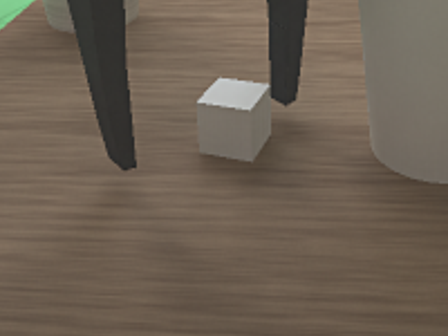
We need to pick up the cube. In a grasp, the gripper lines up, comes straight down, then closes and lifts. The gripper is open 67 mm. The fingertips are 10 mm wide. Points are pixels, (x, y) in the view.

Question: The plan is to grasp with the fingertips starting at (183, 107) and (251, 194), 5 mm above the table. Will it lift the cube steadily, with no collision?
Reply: No.
